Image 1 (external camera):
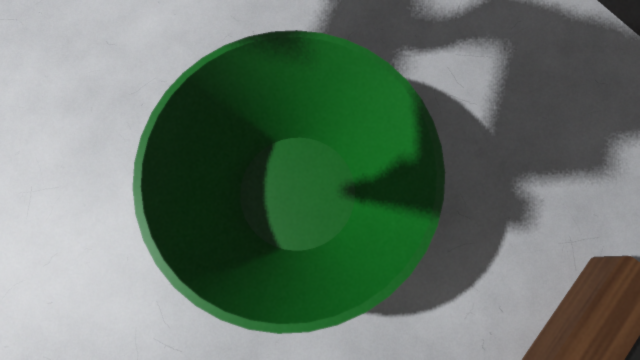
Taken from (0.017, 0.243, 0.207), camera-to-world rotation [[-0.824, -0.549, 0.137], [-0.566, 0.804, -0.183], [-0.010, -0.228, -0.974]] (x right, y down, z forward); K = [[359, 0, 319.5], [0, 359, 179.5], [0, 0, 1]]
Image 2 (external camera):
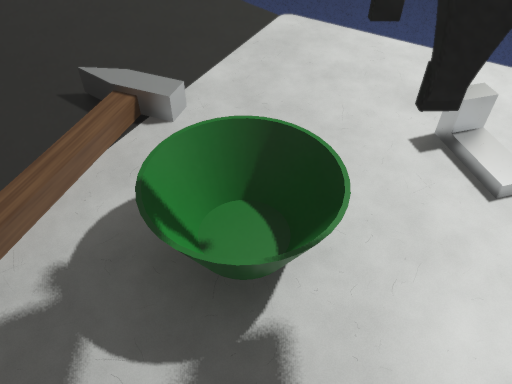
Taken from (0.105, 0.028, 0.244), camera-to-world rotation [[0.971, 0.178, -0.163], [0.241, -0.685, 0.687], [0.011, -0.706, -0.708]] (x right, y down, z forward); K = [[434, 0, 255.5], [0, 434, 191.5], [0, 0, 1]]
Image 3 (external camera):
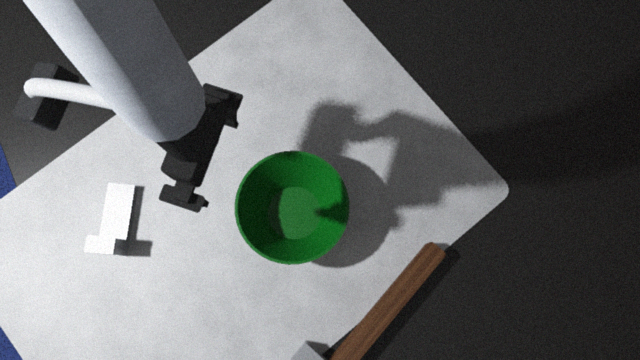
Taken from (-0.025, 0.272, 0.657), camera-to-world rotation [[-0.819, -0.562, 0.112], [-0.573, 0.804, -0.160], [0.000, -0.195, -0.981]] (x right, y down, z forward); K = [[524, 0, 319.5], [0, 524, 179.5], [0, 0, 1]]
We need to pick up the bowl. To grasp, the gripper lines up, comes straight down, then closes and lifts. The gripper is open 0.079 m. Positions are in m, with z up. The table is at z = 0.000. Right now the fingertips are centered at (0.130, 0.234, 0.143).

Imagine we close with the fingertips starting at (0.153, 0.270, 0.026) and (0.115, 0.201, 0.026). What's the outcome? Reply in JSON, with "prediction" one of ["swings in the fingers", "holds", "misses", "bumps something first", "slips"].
{"prediction": "bumps something first"}
